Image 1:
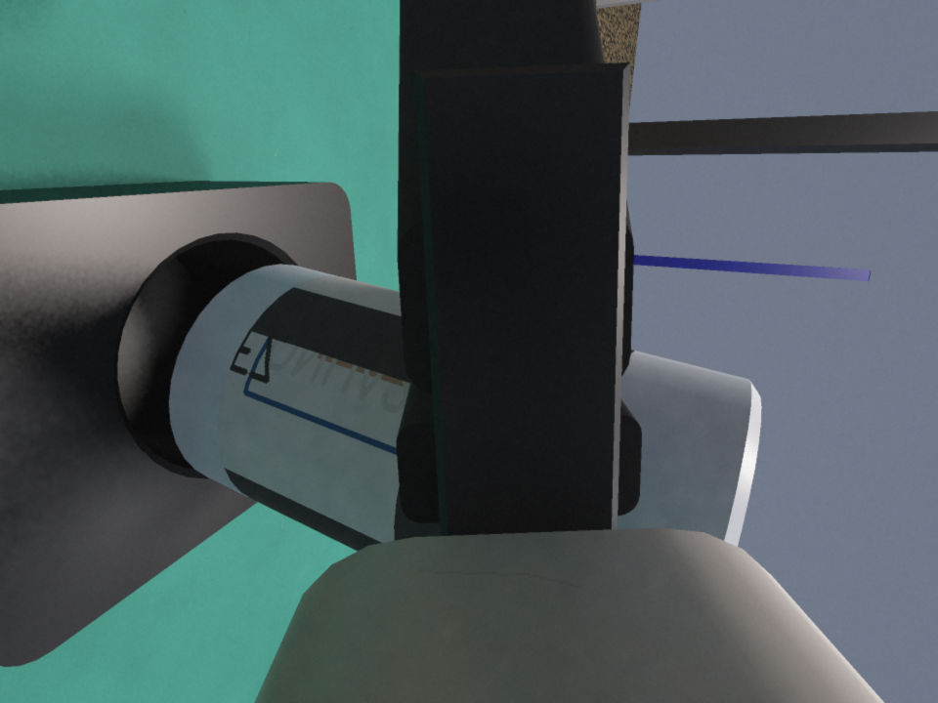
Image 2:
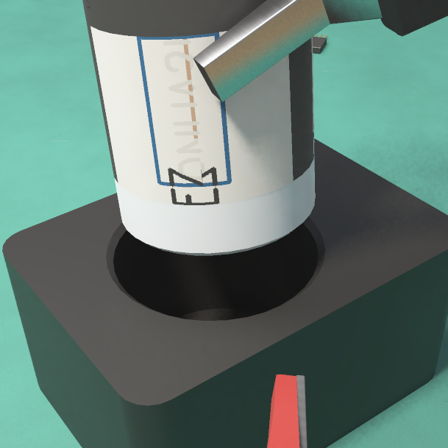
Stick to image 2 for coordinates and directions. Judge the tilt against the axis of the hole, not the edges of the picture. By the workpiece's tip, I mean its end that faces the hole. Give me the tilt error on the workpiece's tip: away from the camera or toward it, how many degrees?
Toward the camera, 6°
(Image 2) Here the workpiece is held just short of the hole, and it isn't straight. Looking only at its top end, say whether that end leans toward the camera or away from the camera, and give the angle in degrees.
Away from the camera, 6°
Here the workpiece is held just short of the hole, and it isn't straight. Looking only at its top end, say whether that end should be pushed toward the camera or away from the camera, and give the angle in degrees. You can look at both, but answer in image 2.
Toward the camera, 6°
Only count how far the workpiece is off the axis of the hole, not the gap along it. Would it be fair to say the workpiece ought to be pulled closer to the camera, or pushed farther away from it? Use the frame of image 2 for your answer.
pulled
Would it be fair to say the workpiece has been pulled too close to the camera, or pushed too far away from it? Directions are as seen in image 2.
pushed
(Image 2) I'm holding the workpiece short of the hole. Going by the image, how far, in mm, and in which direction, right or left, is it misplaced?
1.4 mm, right
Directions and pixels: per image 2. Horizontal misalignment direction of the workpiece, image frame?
right
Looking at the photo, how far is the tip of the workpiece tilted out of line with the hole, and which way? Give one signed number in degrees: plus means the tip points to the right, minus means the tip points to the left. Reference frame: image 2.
3°
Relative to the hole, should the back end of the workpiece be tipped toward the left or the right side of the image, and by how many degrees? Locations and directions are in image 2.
Toward the right side, 3 degrees
